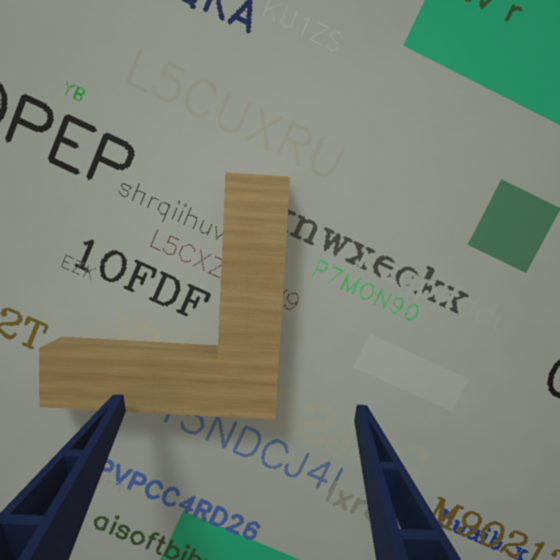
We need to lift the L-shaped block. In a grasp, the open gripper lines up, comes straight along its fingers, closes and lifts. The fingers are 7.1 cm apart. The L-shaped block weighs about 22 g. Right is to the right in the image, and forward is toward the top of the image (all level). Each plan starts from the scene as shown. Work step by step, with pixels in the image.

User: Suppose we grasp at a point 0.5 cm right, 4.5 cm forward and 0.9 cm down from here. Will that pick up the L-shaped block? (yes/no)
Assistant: Open fingertips: (144, 255) and (367, 265)
Their height above the table: 1.0 cm
Way in: clear.
The fingers overlap it by 0.6 cm from their tips.
Width at the pads: 1.9 cm
Once gripped, the pads press on it head-on.
Weight: about 22 g
Center of mass: (202, 330)
The pads can hold that.
Answer: yes

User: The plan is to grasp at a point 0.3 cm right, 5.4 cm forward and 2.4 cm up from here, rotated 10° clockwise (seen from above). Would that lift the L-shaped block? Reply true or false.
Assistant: Open fingertips: (96, 199) and (388, 266)
Their height above the table: 4.3 cm
Way in: clear.
Between the pads: nothing. They close 2.9 cm short of it.
Answer: false

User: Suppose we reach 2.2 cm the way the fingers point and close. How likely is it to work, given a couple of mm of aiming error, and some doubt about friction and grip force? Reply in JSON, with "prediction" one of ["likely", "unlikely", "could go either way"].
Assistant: Open fingertips: (145, 358) and (346, 367)
Their height above the table: -0.1 cm
Way in: a finger hits the L-shaped block at (130, 401).
Answer: {"prediction": "unlikely"}

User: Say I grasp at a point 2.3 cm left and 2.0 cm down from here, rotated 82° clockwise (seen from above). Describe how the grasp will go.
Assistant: Open fingertips: (167, 285) and (192, 477)
Their height above the table: -0.1 cm
Way in: a finger hits the table at (182, 479).
Answer: A finger hits the table on the way in.
